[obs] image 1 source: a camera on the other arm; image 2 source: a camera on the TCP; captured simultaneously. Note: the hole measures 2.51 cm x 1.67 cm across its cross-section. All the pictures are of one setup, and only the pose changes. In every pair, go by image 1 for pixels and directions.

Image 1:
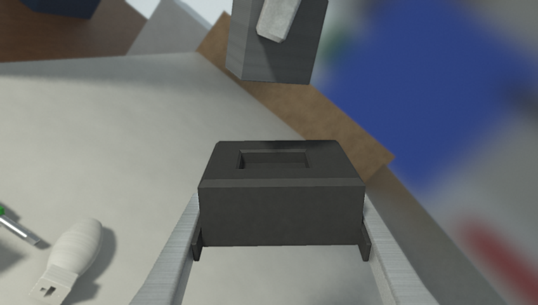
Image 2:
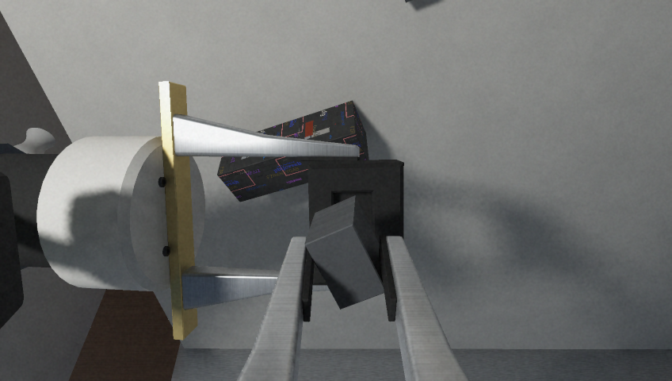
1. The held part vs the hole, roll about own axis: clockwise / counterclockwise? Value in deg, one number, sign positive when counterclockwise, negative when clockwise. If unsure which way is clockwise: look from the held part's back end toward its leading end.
24
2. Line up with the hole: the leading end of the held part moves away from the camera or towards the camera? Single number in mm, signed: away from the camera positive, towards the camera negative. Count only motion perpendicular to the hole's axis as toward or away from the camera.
2.5
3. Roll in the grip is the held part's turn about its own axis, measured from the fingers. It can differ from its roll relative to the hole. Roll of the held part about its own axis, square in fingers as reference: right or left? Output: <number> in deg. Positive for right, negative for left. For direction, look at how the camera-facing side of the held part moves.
26
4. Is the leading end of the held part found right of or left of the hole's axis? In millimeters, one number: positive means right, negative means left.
-2.3
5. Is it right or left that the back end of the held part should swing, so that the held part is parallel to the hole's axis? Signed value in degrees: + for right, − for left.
-10

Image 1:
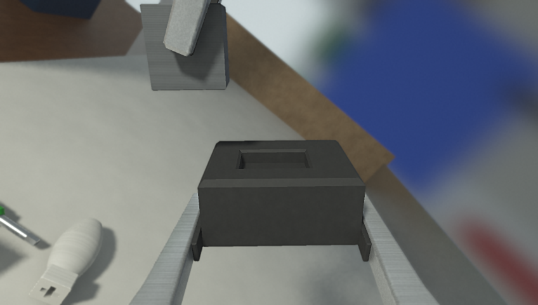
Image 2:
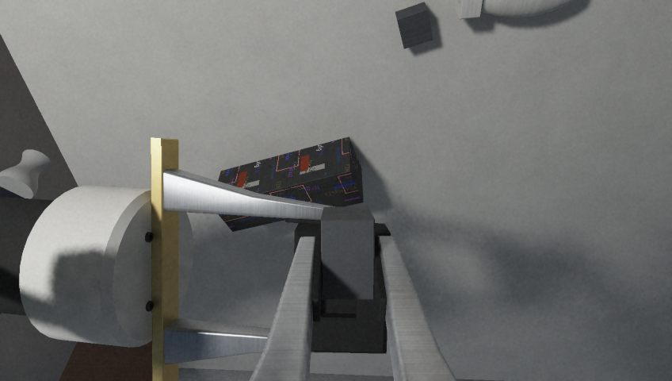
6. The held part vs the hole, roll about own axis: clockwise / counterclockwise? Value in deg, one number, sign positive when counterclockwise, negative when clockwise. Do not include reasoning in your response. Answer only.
2
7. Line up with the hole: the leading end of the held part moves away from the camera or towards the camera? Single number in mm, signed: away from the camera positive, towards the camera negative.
-5.1
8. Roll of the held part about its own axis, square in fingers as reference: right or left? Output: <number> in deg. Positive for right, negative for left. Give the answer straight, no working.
0
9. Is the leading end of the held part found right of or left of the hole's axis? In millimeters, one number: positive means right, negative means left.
-27.6
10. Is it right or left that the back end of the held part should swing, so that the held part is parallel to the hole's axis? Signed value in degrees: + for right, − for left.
0

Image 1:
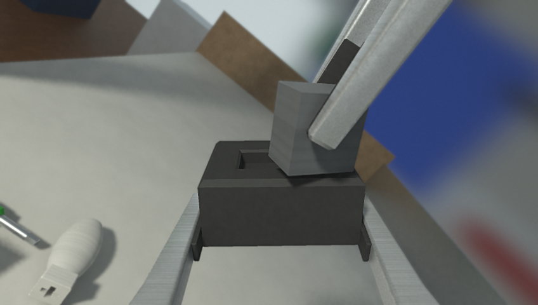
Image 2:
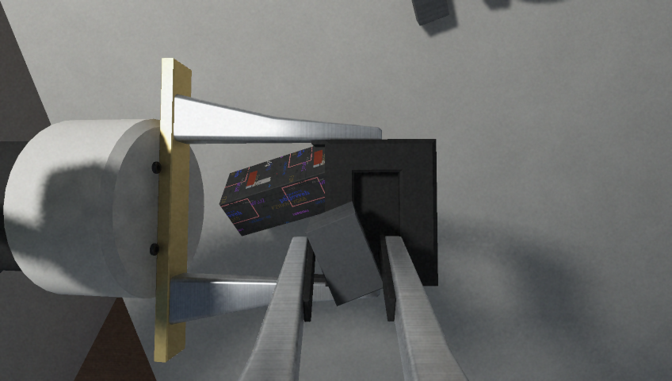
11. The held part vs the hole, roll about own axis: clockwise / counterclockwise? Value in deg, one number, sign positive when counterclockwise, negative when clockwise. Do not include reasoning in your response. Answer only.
22
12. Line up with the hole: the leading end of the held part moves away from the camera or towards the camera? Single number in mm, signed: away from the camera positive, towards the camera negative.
11.1
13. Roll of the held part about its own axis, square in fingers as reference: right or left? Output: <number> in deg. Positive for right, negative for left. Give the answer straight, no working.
22
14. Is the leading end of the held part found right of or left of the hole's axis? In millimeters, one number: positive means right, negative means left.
12.8
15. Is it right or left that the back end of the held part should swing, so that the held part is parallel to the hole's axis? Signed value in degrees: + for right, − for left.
-7

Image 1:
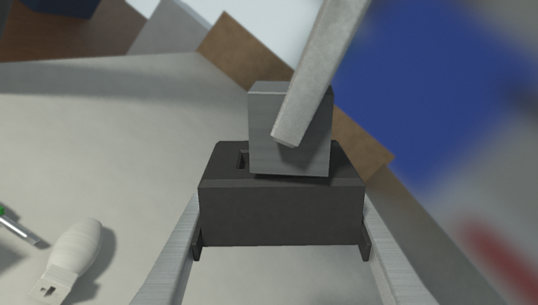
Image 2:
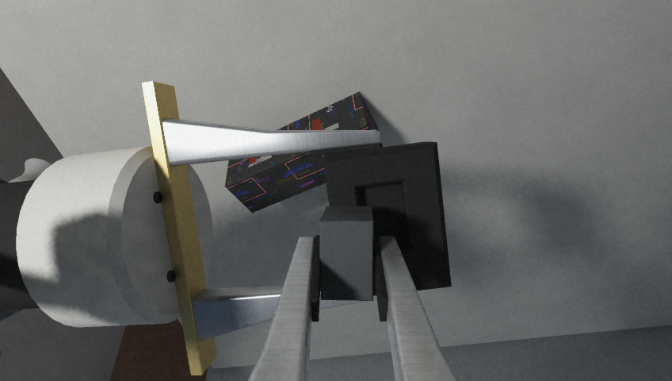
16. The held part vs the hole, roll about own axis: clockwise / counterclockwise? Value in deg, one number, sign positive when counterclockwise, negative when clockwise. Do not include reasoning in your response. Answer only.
-7
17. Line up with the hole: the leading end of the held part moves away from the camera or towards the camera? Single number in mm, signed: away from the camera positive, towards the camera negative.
13.2
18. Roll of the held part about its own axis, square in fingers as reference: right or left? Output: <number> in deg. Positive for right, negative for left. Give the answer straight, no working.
0
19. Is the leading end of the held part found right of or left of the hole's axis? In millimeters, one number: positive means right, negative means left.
5.6
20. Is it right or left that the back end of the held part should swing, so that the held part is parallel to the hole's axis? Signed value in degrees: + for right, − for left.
0

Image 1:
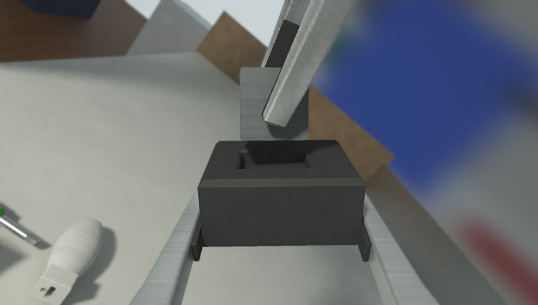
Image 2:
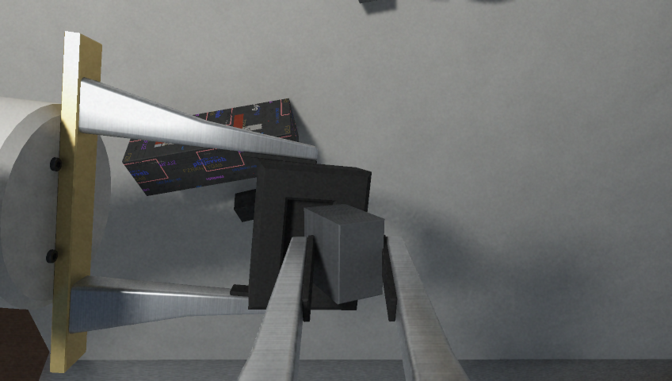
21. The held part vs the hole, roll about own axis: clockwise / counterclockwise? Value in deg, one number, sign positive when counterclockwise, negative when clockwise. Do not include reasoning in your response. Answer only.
6
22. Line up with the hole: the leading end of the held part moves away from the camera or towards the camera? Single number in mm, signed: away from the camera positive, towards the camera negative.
-5.0
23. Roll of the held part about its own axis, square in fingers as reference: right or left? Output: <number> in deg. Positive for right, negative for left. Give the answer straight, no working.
-1
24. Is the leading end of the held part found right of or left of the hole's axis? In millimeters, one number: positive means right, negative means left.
-0.4
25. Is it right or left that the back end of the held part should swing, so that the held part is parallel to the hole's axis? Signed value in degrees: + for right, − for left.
0

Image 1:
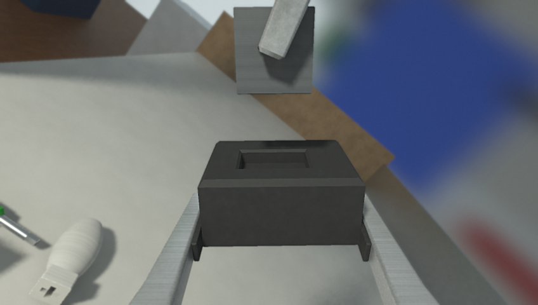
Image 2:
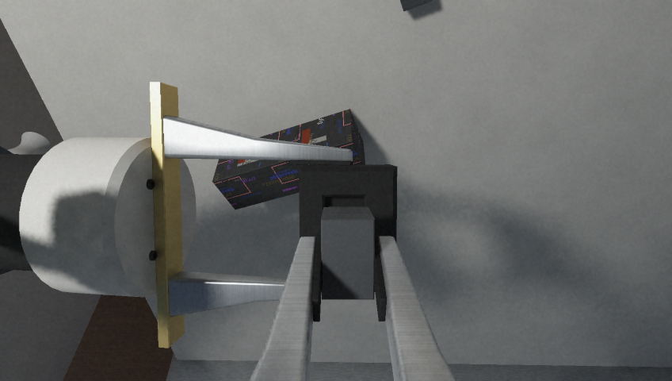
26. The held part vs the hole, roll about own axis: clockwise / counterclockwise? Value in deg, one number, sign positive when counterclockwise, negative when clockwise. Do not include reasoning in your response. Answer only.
0
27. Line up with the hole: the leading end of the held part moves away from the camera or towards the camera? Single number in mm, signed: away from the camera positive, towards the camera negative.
0.0
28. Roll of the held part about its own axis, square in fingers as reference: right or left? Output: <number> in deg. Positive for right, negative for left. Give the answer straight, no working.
0
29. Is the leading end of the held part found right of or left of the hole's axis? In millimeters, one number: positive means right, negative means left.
0.0
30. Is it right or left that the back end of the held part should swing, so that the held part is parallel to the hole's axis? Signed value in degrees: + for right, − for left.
0
